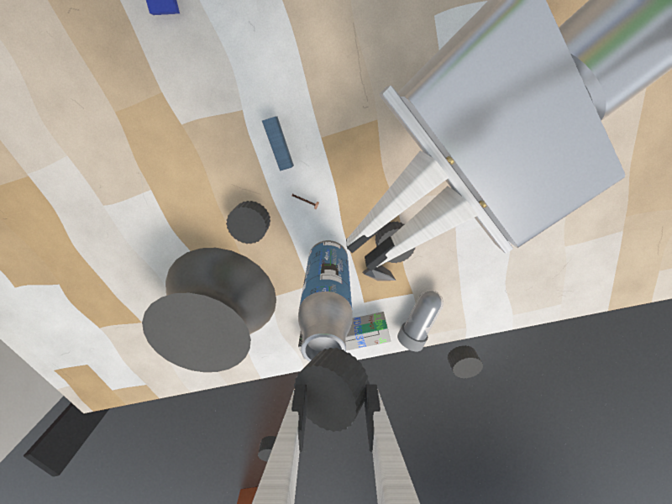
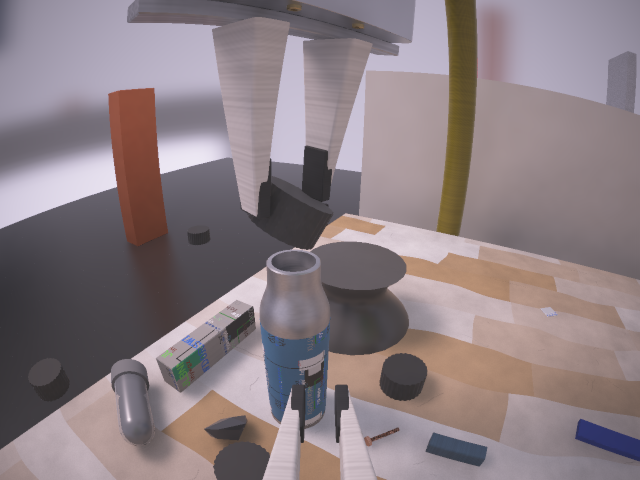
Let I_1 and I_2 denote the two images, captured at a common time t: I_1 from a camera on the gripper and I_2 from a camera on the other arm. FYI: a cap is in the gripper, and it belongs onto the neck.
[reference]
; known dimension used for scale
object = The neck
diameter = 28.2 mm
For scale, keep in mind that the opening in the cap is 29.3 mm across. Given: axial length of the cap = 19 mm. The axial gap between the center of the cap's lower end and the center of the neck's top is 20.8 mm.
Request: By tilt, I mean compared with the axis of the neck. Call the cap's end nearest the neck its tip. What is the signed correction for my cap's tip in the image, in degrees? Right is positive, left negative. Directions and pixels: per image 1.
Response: -26°
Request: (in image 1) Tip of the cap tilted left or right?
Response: Right
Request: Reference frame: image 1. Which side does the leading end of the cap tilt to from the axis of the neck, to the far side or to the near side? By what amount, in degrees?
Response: 16° to the far side
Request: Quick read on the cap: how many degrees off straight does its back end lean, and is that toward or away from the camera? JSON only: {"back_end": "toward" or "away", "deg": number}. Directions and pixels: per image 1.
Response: {"back_end": "toward", "deg": 16}
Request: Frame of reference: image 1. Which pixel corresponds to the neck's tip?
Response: [323, 350]
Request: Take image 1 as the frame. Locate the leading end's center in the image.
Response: [339, 377]
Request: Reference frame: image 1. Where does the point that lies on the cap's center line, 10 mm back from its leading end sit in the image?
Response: [331, 388]
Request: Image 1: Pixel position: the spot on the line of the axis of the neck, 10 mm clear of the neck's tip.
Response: [322, 363]
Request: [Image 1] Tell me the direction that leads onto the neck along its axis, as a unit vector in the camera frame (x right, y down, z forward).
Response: [0.00, -0.46, 0.89]
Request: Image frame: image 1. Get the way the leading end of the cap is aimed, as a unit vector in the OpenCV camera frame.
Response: [0.43, -0.17, 0.89]
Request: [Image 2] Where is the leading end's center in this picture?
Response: [280, 228]
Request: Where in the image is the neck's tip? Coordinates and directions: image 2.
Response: [293, 260]
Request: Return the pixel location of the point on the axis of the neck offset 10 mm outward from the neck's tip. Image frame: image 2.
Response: [293, 243]
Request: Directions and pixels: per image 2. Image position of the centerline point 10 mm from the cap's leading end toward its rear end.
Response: [290, 210]
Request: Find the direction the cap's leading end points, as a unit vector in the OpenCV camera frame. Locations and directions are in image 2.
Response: [-0.50, 0.83, 0.23]
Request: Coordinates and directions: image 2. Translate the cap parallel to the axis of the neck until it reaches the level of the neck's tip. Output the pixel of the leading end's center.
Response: [281, 268]
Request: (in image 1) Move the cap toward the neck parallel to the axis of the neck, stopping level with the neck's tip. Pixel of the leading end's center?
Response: [339, 348]
